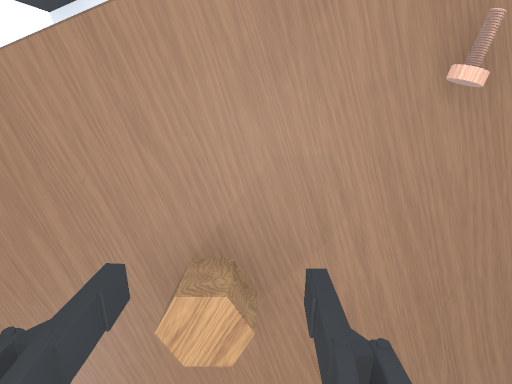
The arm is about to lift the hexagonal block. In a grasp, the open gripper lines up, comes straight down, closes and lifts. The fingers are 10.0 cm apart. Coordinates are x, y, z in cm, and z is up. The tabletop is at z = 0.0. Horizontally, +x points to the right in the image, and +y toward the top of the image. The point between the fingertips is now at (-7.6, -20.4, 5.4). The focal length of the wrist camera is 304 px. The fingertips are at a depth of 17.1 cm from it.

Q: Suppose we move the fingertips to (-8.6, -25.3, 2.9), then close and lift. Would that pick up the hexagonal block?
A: Yes.

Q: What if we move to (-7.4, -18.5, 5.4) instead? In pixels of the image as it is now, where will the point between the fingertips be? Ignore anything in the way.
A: (216, 254)

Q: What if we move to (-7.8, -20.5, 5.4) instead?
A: (211, 285)

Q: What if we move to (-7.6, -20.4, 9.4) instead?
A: (201, 339)
